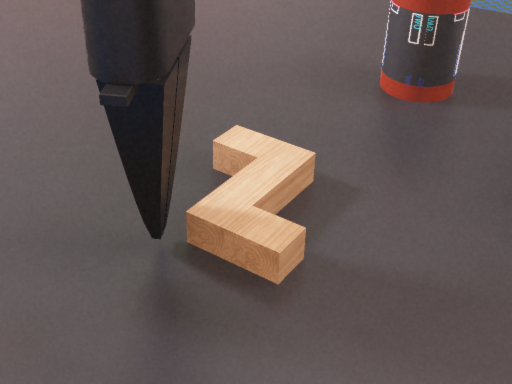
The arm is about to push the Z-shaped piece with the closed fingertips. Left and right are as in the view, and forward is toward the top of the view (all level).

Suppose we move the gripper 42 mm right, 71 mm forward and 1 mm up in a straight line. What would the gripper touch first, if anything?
The Z-shaped piece
